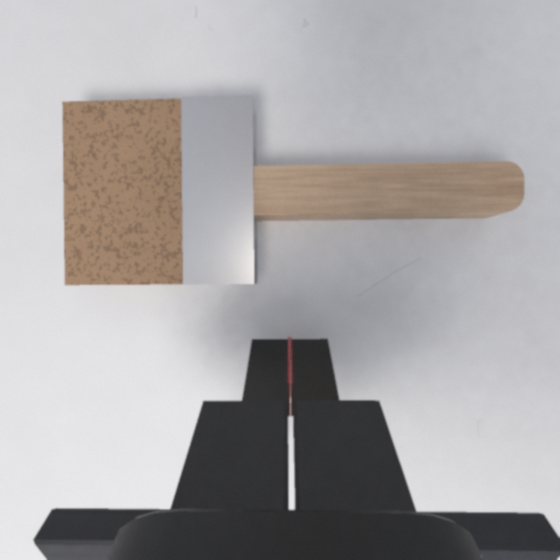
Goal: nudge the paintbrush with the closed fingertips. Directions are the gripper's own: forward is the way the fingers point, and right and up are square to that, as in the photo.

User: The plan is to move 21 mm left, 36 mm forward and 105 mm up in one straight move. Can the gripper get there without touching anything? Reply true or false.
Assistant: false

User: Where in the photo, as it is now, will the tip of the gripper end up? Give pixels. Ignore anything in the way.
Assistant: (224, 39)

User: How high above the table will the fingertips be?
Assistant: 20 mm

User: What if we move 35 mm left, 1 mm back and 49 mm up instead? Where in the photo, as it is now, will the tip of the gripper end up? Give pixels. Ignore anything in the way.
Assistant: (179, 234)

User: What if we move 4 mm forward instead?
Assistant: (289, 346)
